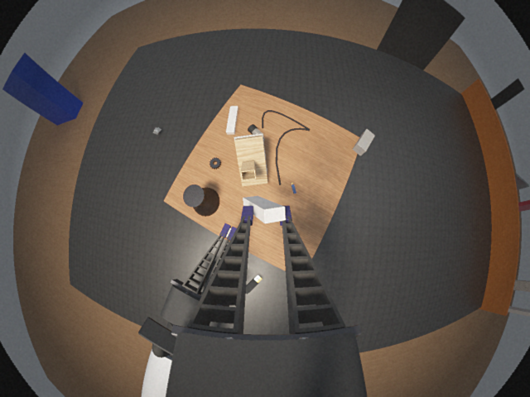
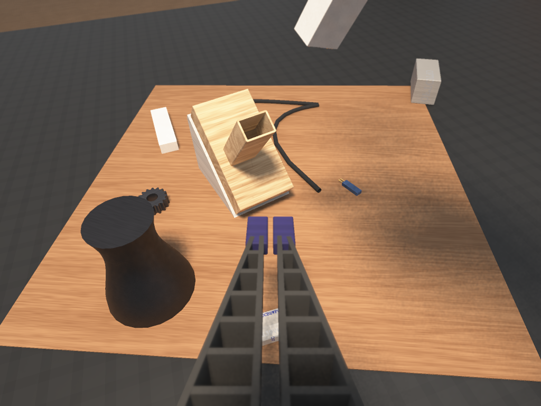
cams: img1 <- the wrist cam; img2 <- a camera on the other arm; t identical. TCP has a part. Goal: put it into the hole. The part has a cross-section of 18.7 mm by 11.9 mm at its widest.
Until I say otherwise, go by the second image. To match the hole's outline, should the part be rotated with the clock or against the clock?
against
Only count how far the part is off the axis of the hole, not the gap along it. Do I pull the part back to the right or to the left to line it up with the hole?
left
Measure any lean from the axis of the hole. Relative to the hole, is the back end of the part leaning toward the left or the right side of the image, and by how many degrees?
Toward the right side, 9 degrees
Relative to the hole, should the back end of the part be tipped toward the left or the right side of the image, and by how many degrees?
Toward the left side, 9 degrees
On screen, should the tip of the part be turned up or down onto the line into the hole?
up
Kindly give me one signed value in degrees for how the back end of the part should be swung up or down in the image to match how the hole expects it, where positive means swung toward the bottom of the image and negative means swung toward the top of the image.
+24°
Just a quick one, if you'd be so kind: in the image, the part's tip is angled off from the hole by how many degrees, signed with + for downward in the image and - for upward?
+24°
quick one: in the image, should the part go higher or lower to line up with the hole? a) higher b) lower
b
